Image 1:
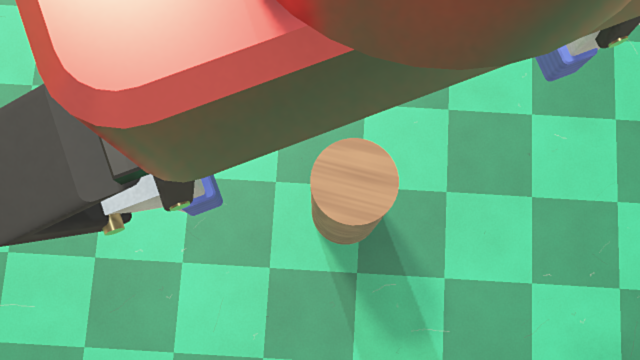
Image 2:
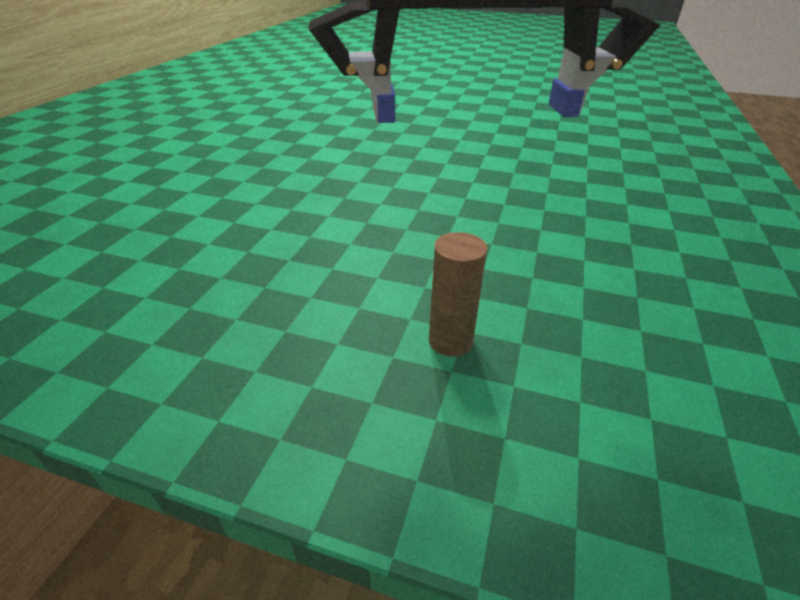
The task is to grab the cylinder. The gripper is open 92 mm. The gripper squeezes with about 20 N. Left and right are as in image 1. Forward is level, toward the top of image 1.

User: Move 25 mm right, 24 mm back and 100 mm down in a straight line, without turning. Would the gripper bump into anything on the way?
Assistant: No
